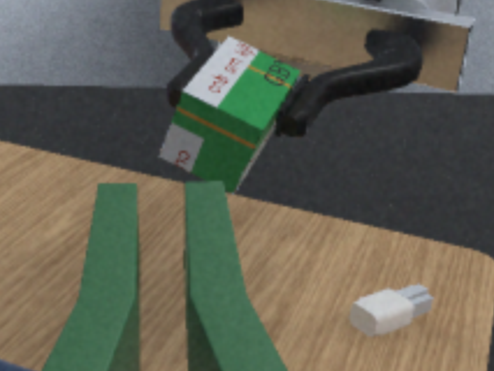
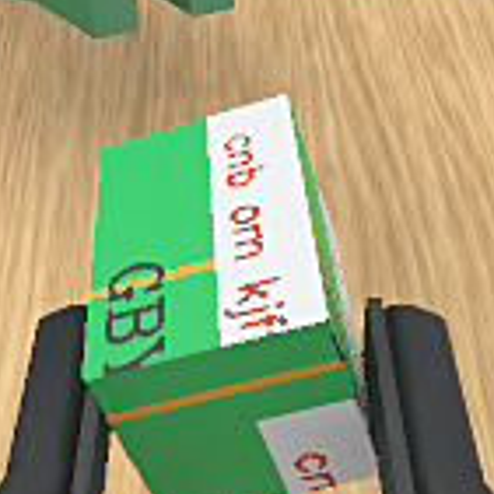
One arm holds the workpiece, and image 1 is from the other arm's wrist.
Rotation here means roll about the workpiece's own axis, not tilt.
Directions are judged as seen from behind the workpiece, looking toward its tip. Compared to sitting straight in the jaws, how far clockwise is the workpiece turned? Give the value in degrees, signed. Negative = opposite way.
-17

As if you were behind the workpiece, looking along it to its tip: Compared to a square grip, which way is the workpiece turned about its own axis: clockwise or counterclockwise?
Counterclockwise

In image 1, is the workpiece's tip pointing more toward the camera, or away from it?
Toward

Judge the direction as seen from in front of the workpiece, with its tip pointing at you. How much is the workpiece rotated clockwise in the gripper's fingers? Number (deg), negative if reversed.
17

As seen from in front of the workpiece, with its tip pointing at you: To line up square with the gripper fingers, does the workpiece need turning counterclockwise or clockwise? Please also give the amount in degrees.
17 degrees counterclockwise
